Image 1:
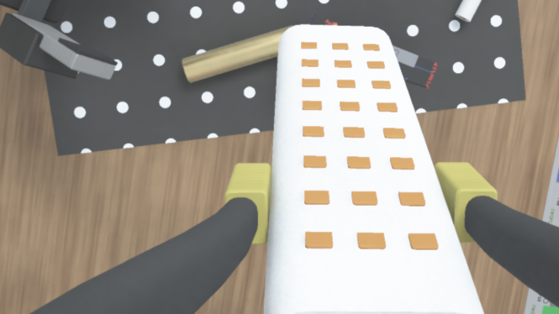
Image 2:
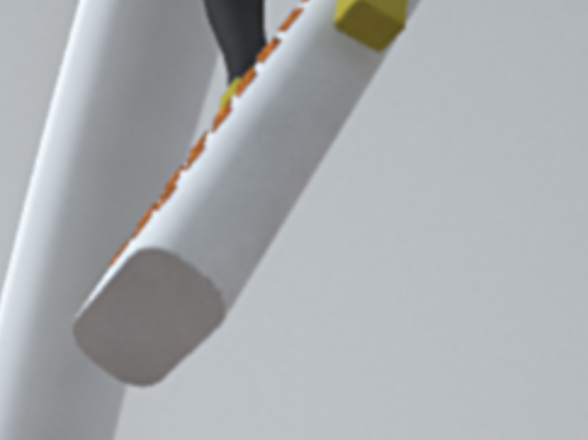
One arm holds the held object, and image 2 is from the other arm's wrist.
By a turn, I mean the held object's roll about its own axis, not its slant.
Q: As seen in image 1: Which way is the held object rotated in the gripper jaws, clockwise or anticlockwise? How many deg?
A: Clockwise, 2 deg
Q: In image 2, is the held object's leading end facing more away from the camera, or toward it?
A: Toward
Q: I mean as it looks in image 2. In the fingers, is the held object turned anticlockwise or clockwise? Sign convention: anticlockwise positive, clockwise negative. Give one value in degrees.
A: 2
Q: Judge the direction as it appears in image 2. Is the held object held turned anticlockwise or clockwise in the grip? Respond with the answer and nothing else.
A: Anticlockwise
